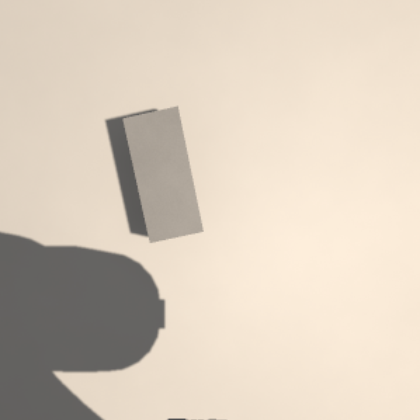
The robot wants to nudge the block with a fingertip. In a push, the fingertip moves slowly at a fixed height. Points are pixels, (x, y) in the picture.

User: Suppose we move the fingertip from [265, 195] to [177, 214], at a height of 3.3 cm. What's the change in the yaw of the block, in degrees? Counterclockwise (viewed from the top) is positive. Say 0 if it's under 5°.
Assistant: -30
